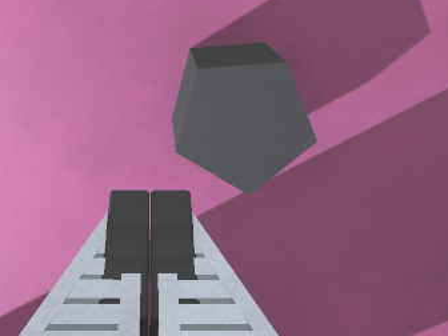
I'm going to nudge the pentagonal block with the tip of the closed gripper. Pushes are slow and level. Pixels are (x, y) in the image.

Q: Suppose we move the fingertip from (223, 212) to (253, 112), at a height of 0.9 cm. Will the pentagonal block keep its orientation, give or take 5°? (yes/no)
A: no
